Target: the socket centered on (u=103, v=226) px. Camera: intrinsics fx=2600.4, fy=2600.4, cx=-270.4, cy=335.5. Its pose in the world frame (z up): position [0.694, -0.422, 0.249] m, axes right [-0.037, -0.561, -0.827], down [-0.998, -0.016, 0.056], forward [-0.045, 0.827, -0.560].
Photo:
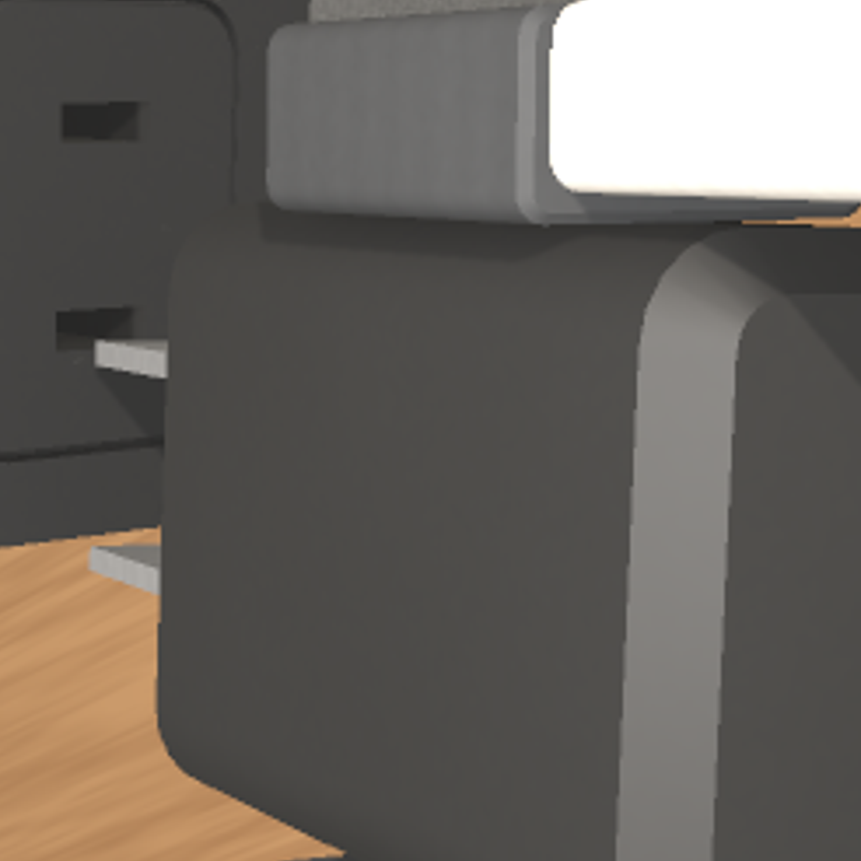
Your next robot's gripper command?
Swing the grasped plug's rear end 16 degrees away from the camera, pivoting on its leading end. Move the grasped plug 0.014 m up in the image and 0.004 m towards the camera. Then guide it straight in.

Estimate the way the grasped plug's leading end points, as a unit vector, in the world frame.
[0.04, 0.96, -0.28]

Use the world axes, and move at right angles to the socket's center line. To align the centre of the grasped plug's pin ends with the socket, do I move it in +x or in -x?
+x

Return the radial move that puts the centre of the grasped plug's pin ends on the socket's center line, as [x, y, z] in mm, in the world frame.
[14.1, -1.2, 1.6]

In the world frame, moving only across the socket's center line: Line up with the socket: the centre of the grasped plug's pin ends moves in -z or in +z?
+z
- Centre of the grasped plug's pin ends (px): (136, 454)
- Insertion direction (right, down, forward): [-0.56, -0.10, 0.82]
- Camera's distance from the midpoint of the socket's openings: 16.2 cm
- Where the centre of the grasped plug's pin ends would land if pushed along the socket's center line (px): (116, 450)
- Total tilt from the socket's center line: 16 degrees
